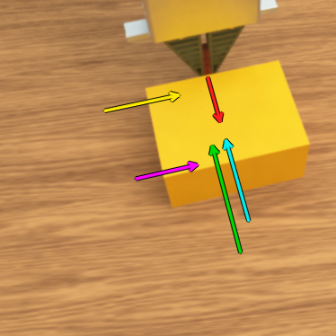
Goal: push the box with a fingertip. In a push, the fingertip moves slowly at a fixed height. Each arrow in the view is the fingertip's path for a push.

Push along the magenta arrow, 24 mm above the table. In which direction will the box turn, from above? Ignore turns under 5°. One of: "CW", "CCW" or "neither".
CCW

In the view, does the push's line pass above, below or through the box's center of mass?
Below it

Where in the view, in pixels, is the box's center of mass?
[225, 133]

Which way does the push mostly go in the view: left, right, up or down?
right
